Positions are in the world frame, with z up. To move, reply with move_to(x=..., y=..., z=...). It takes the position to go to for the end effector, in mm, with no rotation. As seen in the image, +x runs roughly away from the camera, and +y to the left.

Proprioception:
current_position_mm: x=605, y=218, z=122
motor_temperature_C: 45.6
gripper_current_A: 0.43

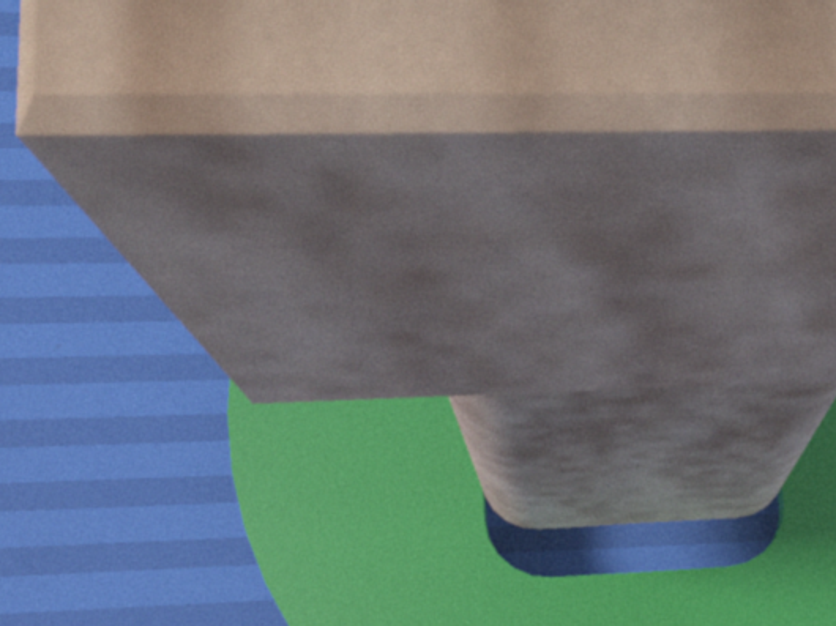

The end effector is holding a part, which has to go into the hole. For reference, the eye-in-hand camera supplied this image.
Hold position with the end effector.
move_to(x=605, y=218, z=122)
